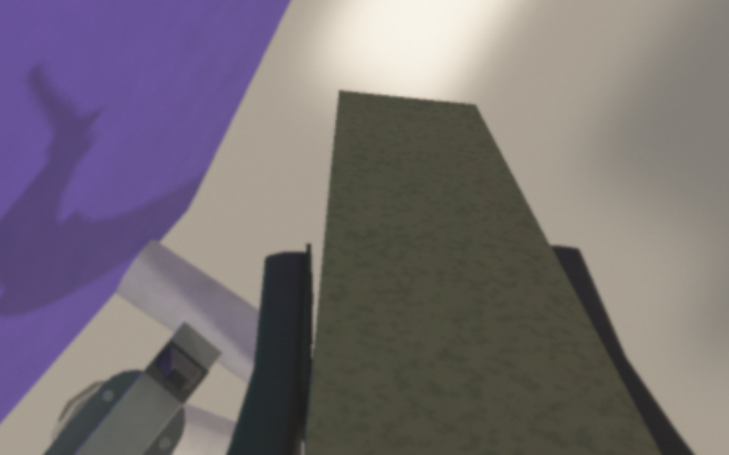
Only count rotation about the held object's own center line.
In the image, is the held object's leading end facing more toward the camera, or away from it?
Away

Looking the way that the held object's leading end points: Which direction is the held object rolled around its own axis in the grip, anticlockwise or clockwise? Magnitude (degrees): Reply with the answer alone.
Clockwise, 7°

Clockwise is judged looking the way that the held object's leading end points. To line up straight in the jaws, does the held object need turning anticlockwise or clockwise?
Anticlockwise

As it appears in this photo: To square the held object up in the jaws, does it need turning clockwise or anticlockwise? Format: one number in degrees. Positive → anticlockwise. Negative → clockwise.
7
